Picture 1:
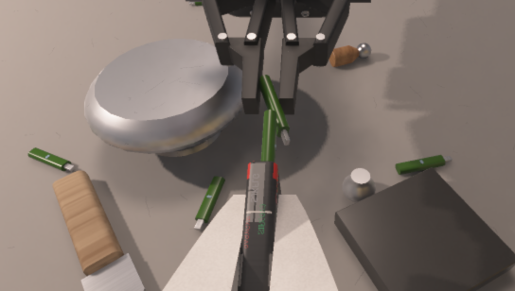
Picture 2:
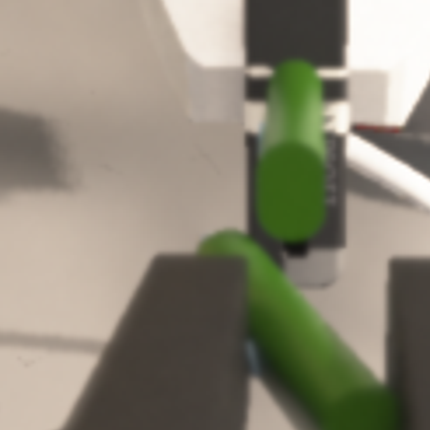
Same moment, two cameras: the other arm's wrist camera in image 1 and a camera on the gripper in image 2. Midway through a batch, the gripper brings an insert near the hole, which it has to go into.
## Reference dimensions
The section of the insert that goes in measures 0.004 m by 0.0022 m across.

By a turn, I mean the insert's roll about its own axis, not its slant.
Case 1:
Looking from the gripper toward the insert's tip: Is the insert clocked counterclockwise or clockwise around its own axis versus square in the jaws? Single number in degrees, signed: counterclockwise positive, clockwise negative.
13
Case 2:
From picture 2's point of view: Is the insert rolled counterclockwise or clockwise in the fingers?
counterclockwise
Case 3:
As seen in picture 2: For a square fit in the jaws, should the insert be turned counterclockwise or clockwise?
clockwise
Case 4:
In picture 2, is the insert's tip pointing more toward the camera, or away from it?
away
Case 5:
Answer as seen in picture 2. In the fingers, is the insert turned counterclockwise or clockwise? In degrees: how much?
13° counterclockwise
